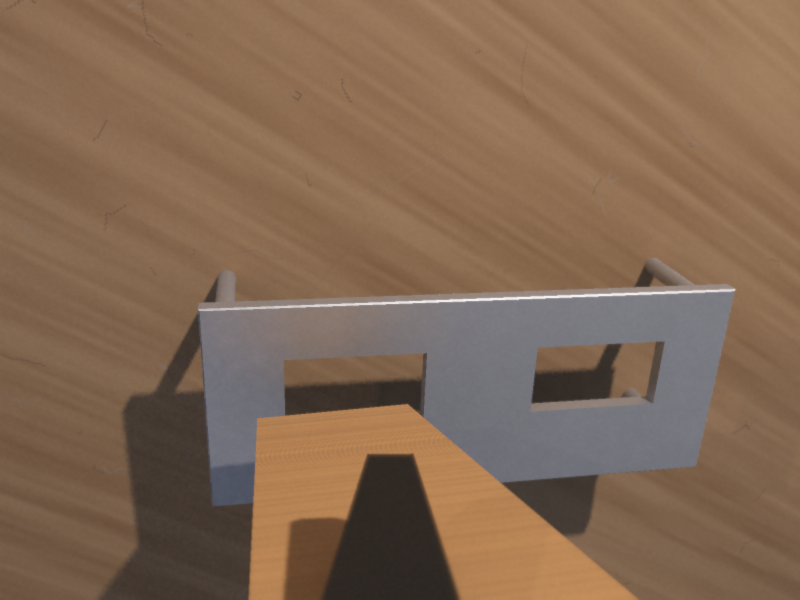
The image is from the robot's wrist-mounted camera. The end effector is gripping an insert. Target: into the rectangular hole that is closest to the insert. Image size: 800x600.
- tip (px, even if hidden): (335, 449)
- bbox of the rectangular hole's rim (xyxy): [283, 353, 427, 427]
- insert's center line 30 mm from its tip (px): (350, 481)
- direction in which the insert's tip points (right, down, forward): [-0.18, -0.02, 0.98]
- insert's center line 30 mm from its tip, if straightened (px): (351, 533)
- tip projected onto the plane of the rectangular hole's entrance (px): (328, 410)

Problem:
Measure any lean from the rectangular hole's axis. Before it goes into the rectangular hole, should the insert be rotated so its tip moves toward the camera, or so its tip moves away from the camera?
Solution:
It should be rotated so its tip moves toward the camera.

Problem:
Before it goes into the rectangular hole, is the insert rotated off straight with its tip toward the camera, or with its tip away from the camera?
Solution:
It's rotated with its tip away from the camera.

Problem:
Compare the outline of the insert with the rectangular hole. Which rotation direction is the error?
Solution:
Counterclockwise

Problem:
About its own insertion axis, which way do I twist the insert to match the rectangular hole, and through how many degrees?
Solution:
Clockwise, through 2 degrees.

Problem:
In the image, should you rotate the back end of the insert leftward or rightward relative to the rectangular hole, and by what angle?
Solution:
Leftward, 4°

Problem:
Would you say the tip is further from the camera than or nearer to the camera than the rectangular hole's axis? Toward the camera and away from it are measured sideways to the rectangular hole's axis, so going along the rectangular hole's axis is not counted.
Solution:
further
